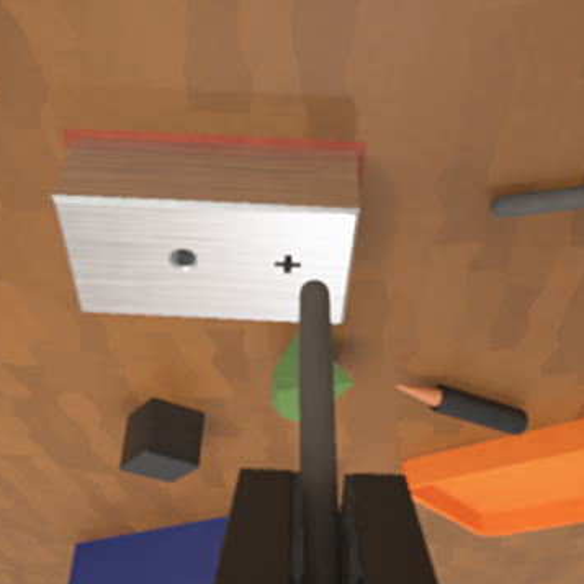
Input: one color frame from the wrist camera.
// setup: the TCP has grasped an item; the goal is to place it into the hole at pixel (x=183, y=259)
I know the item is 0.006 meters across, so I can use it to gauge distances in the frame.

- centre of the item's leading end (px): (314, 283)
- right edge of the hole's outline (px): (196, 261)
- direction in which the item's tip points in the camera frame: [0.02, -0.74, 0.67]
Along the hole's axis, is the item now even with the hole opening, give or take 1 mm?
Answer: no
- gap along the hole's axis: 32.8 mm
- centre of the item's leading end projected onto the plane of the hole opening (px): (314, 177)
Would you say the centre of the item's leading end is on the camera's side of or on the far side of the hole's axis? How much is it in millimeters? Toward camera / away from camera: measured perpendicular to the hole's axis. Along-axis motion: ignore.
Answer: camera's side, 30.1 mm
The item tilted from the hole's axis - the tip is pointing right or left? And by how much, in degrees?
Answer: left, 1°
